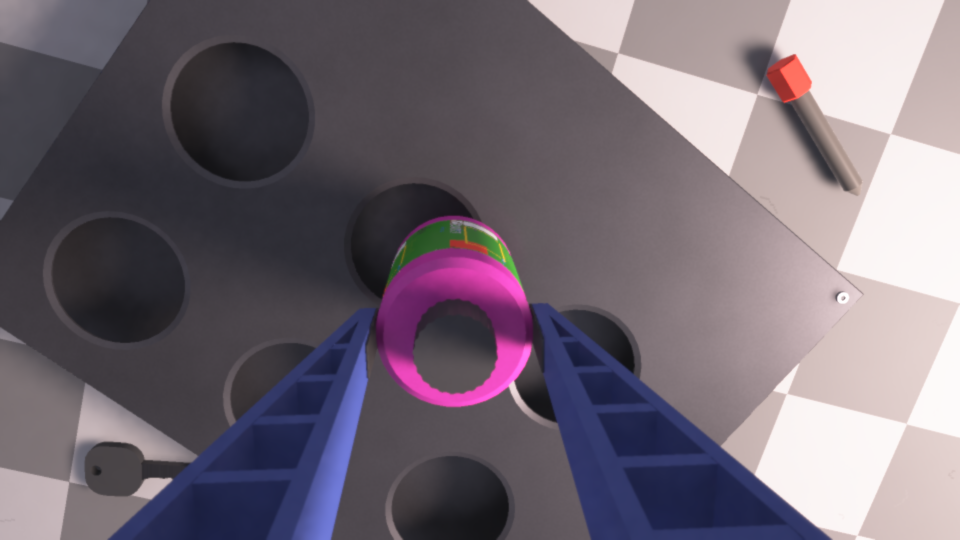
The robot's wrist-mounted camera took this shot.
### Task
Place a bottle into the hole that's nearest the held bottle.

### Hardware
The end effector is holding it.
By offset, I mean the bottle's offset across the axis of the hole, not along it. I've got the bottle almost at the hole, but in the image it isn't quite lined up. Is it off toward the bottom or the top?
bottom
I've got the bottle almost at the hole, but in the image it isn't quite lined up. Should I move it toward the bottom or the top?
top
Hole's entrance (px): (415, 248)
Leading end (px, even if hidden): (453, 274)
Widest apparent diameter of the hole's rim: 130 px
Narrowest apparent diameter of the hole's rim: 126 px
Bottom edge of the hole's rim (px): (417, 310)
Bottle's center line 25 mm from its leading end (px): (453, 297)
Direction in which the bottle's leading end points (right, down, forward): [-0.05, -0.25, 0.97]
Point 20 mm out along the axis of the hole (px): (412, 263)
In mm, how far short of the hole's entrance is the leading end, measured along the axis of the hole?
Hard to tell from nearly end-on: about 0 to 20 mm. A look from the side would settle it.
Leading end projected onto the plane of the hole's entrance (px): (453, 269)
